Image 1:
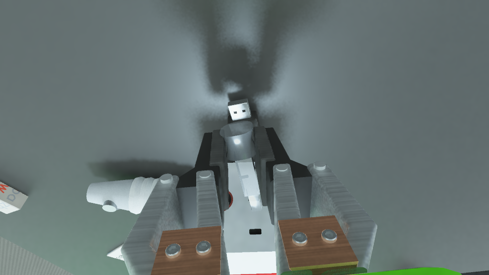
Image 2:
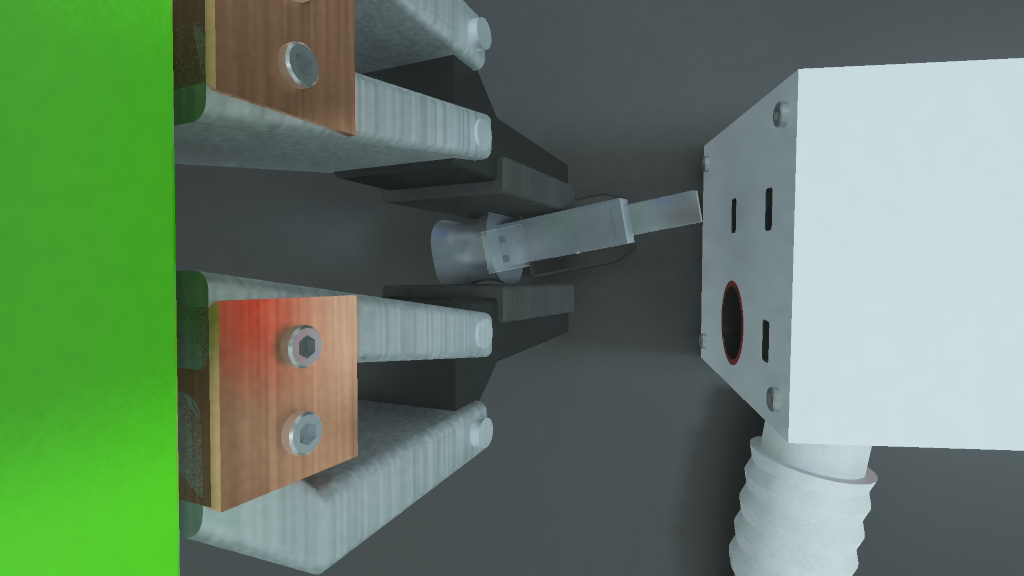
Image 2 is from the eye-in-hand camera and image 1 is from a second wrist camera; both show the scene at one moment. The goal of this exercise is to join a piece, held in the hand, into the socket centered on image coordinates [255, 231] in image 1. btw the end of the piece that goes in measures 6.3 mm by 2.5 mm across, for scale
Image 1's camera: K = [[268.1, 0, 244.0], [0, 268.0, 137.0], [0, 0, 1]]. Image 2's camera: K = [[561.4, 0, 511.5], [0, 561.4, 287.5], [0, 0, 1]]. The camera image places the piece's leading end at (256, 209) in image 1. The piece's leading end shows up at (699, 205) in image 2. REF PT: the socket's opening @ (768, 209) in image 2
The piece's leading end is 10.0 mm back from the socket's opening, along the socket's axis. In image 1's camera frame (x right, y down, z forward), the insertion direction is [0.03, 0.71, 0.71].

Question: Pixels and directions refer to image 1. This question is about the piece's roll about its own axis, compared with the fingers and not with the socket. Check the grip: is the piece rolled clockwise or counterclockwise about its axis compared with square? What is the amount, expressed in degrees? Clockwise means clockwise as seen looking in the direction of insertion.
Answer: 4.6 deg clockwise
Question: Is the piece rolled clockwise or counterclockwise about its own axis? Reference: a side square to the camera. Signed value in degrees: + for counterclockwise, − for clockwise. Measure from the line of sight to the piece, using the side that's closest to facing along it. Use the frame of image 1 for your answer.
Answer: -8.4
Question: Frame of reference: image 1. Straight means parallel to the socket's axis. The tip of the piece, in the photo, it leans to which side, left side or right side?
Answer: right
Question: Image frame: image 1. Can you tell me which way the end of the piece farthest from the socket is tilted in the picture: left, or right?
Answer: Left
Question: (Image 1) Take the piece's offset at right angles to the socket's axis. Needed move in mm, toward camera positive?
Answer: 9.2 mm
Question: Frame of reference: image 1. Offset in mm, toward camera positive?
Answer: -9.2 mm
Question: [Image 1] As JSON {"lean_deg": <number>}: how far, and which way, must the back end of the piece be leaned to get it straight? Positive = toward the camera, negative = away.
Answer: {"lean_deg": 17.2}
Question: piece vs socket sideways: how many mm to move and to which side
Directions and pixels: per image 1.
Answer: 1.0 mm, left
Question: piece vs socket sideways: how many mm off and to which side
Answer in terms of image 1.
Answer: 1.0 mm, right
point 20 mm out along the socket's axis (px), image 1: (255, 215)
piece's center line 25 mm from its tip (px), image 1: (248, 177)
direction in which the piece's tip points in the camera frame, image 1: [0.21, 0.87, 0.45]
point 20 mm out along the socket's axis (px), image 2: (652, 211)
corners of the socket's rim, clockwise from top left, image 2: (766, 189), (772, 187), (771, 229), (765, 230)
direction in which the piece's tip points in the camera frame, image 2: [0.89, -0.15, -0.43]
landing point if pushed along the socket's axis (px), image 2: (753, 204)
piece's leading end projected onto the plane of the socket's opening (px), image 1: (256, 217)
